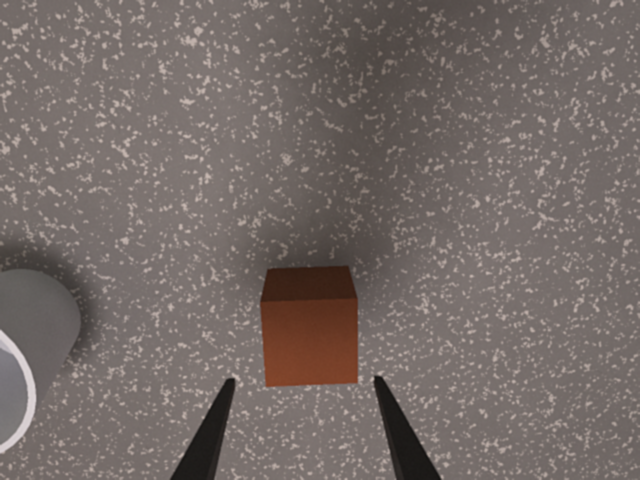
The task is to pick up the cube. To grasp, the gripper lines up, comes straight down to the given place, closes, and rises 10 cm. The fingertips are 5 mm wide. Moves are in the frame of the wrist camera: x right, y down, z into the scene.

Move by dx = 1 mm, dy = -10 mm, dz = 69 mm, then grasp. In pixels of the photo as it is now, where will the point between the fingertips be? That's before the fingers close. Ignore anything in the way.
(310, 324)

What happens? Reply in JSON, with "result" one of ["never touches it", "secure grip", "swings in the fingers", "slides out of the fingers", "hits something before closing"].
{"result": "secure grip"}
